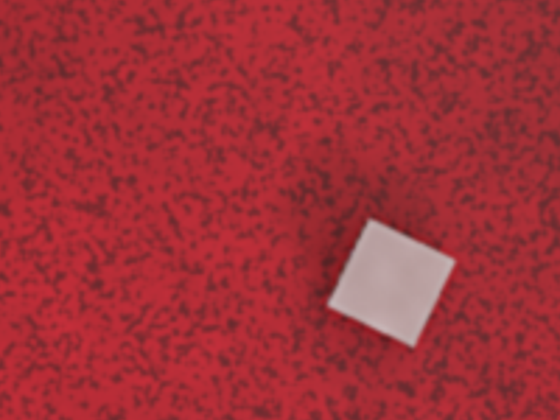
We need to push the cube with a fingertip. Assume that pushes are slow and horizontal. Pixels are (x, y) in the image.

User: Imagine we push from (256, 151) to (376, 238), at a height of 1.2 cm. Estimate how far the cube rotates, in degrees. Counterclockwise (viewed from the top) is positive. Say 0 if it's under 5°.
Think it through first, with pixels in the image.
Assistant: In the image, it goes mostly right.
The center of mass is at (388, 282).
The push's line passes above the center of mass.
Pushing right, above the center of mass, turns it clockwise.
Answer: -14
